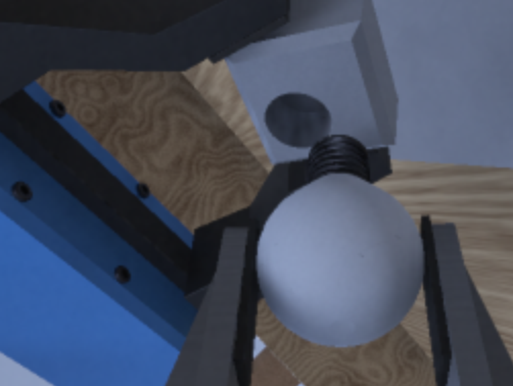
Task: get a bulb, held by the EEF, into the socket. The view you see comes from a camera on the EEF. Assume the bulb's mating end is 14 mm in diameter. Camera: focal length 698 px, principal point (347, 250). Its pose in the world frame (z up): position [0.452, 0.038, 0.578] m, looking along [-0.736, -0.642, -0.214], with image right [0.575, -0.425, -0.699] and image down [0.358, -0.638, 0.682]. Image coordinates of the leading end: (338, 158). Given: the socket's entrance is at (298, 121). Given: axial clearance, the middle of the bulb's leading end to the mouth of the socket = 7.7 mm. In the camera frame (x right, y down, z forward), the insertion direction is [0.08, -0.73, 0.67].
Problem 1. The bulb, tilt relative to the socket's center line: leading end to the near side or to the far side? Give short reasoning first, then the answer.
Leading end at (338, 158)
30 mm back along its center line: (340, 253)
If it were straight, that would be at (324, 257)
The difference has a component of 5.8 px to the near side
At about 3.43 px/mm, that's 5.8 / 3.43 = 1.7 mm
Its rear end leans asin(1.7 / 30) = 3° that way, so its leading end points to the far side
Answer: Far side
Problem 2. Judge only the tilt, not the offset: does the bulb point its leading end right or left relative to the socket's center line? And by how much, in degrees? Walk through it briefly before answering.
Leading end at (338, 158)
30 mm back along its center line: (340, 253)
If it were straight, that would be at (324, 257)
The difference has a component of 15.2 px right
At about 5.13 px/mm, that's 15.2 / 5.13 = 3.0 mm
Its rear end leans asin(3.0 / 30) = 6° that way, so its leading end points left
Answer: 6° left
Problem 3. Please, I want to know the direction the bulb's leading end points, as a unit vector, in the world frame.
[-0.79, 0.01, -0.62]
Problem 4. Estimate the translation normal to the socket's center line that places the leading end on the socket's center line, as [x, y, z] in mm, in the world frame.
[-5.1, 7.6, 5.2]
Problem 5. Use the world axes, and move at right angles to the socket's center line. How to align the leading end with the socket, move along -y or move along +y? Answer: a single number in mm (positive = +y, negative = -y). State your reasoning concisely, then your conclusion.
Move right ≈ -10.3 mm, along [0.58, -0.57, -0.58]
Move to the far side ≈ -2.0 mm, along [-0.40, -0.82, 0.41]
y: -10.3 × -0.57 + -2.0 × -0.82 = 7.5 mm
Answer: 7.5
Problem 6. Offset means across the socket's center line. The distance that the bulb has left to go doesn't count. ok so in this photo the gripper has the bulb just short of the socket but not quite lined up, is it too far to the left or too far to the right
too far to the right
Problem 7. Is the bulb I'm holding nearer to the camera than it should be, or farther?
It's farther than it should be.
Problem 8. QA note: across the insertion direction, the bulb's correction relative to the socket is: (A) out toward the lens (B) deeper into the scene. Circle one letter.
A
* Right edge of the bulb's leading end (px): (367, 161)
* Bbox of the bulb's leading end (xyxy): [308, 133, 367, 181]
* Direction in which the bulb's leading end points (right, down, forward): [-0.02, -0.71, 0.70]
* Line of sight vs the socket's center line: 38°
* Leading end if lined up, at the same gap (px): (293, 142)
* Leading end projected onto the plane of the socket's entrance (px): (341, 136)
